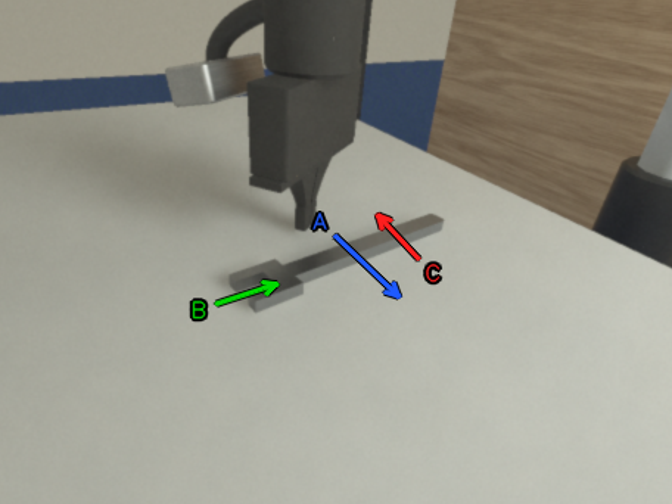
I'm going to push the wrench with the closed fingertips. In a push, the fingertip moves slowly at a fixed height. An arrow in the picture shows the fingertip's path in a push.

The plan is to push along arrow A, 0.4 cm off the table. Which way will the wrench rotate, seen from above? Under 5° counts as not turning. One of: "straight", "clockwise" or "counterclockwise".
clockwise
